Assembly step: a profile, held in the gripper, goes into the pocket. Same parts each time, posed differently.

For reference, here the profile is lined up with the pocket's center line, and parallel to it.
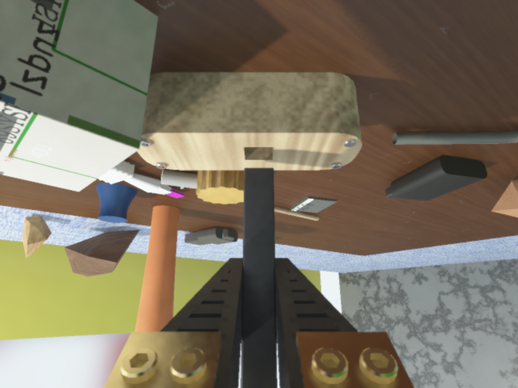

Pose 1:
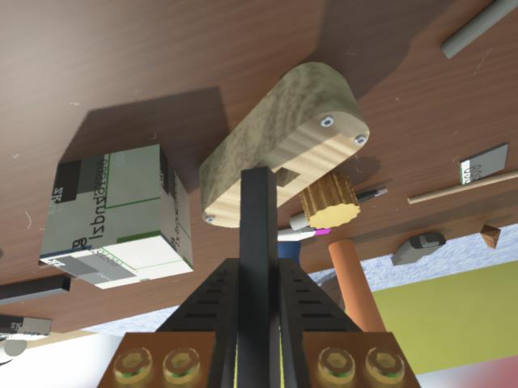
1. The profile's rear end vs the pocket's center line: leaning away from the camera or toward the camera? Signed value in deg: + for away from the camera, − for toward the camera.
10

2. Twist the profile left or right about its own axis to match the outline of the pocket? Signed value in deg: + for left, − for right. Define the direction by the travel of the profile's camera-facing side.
27

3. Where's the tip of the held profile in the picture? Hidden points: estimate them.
[259, 173]

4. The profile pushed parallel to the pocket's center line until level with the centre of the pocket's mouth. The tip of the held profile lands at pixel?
[257, 167]

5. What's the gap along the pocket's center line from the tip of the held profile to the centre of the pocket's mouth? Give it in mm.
3 mm

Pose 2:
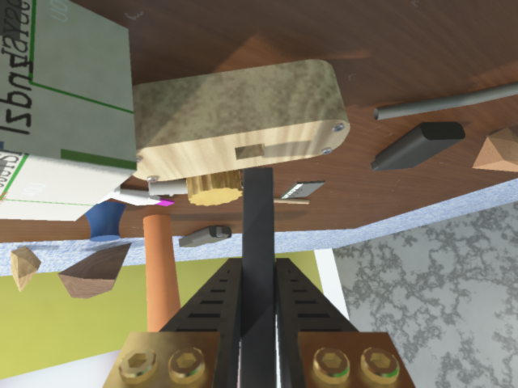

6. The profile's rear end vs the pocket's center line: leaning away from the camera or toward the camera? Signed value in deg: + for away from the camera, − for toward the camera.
-3

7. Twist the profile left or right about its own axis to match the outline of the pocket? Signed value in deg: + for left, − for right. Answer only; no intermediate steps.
-4

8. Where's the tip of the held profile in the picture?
[259, 173]

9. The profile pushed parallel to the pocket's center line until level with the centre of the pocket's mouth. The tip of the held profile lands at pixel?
[254, 151]

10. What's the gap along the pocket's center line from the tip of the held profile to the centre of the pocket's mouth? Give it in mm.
8 mm

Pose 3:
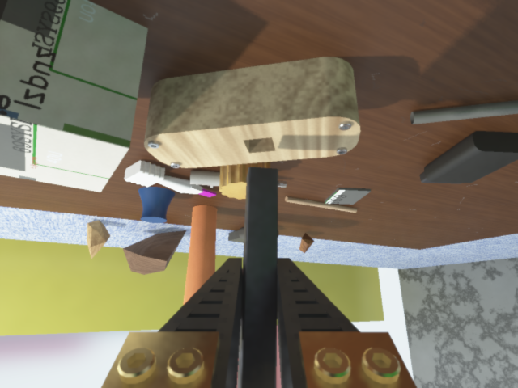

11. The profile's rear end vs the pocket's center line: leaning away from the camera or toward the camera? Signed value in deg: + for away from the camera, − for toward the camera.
0

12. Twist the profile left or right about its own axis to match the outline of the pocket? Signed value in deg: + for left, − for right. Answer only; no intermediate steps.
18

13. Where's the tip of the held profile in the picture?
[261, 173]

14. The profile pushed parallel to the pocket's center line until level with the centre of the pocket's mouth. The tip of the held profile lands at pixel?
[261, 142]

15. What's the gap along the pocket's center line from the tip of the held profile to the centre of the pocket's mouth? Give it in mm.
12 mm

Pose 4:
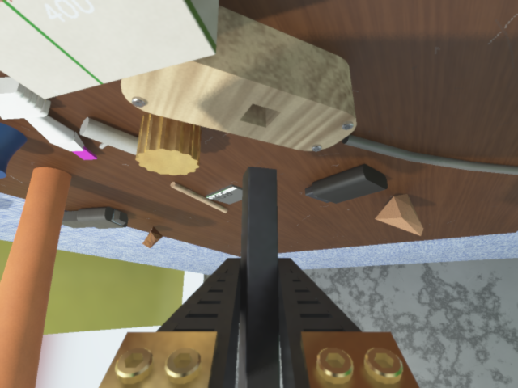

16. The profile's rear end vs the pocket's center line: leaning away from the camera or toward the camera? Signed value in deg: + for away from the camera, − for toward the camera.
2

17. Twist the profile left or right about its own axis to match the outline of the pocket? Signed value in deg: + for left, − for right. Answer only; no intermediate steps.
-12

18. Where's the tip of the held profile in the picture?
[259, 173]

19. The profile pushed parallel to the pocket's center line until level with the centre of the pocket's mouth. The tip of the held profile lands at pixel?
[258, 132]

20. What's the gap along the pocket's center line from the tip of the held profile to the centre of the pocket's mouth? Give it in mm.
16 mm

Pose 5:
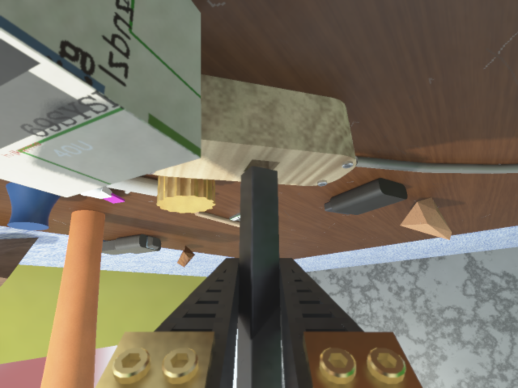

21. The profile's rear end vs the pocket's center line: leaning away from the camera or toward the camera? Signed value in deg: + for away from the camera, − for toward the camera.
0

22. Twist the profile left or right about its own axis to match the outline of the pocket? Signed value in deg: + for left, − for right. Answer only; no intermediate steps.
8

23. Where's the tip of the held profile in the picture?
[258, 173]

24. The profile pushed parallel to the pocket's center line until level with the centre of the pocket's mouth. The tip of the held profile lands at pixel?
[258, 166]

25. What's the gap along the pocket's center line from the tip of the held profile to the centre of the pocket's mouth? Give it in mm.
3 mm

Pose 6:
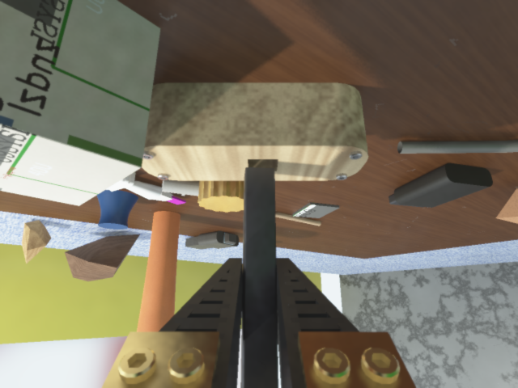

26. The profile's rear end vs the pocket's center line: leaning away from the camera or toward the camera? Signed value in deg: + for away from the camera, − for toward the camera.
0

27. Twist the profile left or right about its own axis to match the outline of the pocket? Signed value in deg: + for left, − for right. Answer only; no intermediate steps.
5

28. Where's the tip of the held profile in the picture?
[258, 173]

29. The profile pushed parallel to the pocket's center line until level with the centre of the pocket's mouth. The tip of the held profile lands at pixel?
[258, 166]

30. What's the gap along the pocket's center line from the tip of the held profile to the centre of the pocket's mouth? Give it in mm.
3 mm

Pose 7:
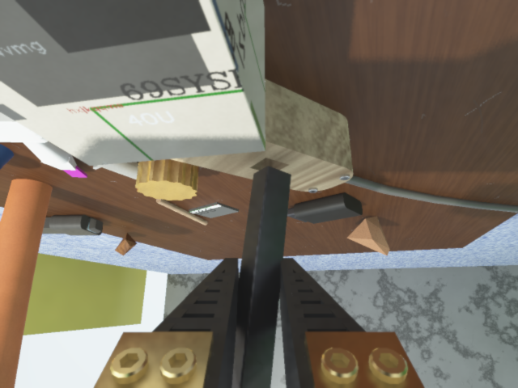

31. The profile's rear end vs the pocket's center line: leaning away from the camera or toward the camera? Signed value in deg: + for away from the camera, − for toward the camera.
-1

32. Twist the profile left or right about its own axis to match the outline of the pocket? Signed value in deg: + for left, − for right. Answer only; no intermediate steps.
-3

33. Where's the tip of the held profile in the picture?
[272, 174]

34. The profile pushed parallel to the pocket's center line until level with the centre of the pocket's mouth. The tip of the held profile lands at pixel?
[272, 162]

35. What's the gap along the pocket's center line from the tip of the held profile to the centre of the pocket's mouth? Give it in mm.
5 mm
